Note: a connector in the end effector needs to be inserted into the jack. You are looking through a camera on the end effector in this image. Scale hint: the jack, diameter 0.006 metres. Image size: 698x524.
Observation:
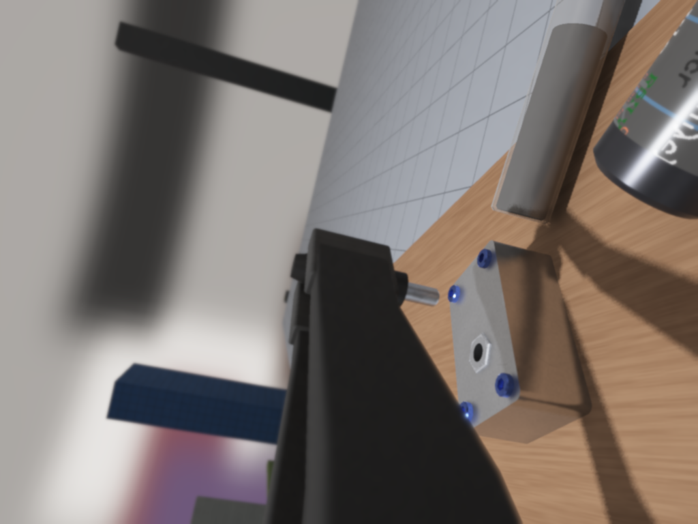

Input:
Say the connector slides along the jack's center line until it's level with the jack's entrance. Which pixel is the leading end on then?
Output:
(502, 313)
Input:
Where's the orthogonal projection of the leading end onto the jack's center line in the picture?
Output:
(415, 339)
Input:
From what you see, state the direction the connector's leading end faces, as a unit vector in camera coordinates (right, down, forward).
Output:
[0.96, 0.22, 0.19]
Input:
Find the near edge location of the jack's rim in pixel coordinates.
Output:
(482, 353)
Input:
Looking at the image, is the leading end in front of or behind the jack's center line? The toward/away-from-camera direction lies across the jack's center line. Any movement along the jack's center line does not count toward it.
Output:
in front
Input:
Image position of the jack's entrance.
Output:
(478, 352)
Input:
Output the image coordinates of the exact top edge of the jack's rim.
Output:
(479, 343)
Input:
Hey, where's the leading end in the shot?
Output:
(436, 298)
